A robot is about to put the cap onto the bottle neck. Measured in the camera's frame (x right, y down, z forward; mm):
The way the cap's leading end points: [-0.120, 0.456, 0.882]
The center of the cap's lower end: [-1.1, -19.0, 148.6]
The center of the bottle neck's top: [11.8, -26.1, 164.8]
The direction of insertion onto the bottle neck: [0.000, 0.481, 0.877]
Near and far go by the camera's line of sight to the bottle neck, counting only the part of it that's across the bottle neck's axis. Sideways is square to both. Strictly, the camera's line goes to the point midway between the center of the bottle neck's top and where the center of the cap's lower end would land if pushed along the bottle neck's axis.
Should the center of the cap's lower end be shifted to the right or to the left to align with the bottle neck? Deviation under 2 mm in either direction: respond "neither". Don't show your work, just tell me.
right
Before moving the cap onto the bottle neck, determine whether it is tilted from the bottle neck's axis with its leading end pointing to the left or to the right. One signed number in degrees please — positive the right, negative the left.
-7
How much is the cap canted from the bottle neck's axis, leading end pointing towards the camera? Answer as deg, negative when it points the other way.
-1
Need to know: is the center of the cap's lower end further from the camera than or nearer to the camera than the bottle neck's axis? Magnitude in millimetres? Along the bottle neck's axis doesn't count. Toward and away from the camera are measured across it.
15 mm nearer
